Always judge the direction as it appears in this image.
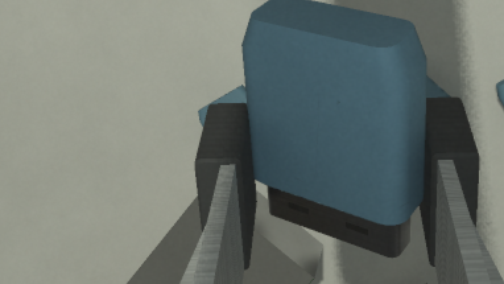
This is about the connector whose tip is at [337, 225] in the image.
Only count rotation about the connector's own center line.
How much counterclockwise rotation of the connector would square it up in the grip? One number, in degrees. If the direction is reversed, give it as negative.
+30
